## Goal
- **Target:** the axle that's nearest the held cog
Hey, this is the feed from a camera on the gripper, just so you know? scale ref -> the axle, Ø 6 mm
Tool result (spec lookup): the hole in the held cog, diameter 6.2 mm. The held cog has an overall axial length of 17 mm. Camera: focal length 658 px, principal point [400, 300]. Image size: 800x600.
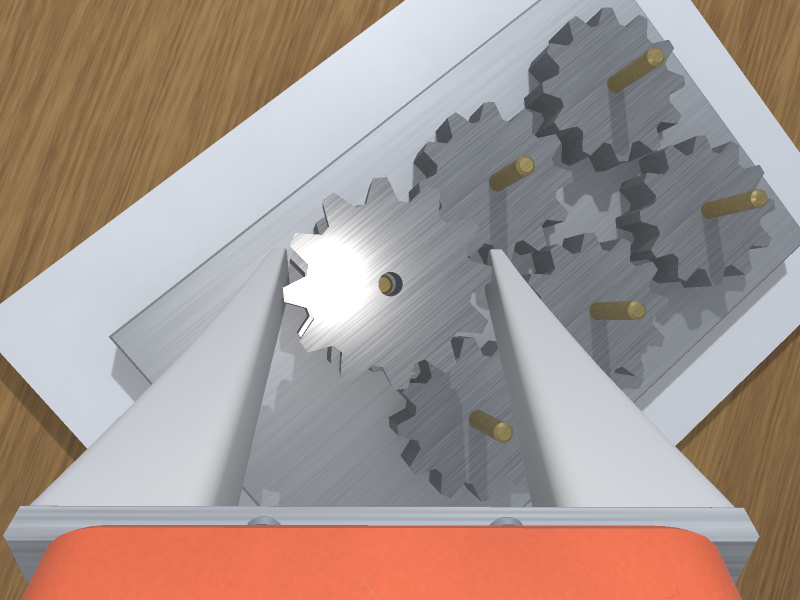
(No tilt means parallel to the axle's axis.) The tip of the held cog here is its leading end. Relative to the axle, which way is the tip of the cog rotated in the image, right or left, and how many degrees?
Right, 4 degrees
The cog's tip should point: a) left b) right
a
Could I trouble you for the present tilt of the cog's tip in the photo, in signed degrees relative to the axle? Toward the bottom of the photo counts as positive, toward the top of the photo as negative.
-3°
